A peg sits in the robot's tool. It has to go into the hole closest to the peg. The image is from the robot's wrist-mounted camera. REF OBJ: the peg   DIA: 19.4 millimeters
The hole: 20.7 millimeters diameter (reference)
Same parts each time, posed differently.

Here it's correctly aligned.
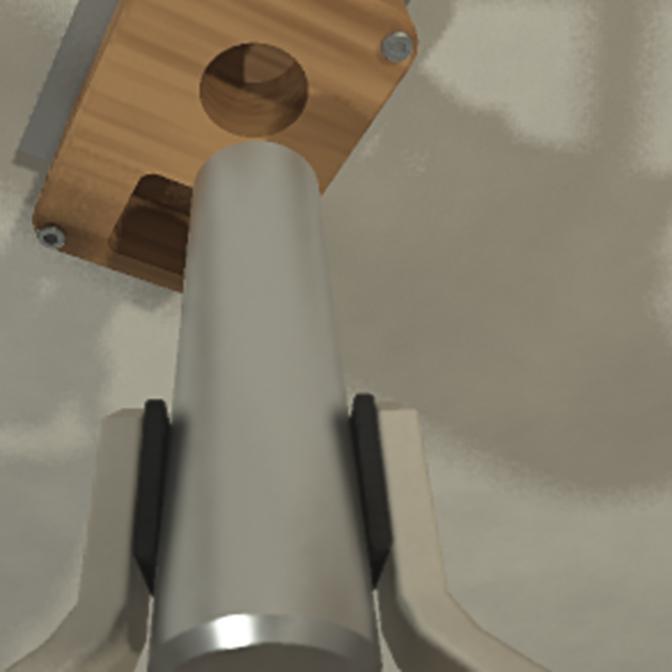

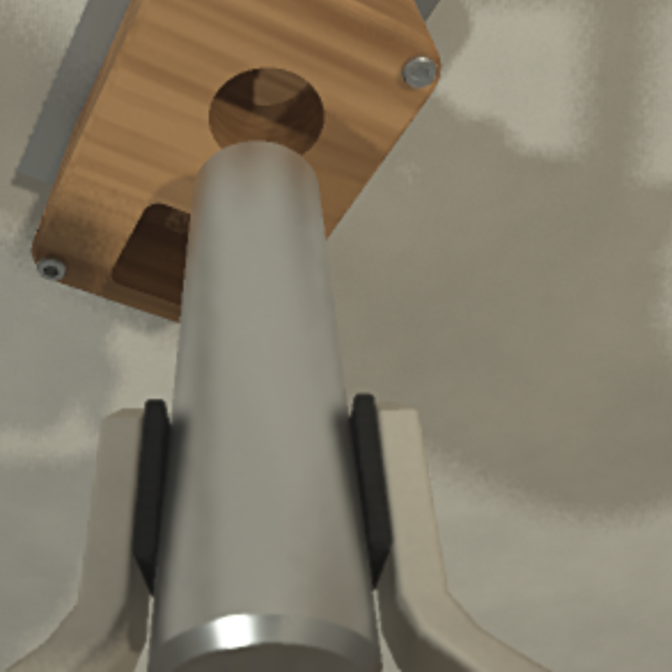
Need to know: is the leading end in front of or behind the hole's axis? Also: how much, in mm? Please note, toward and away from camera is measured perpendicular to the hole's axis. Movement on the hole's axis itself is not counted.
0.0 mm
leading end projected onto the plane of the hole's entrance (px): [254, 119]
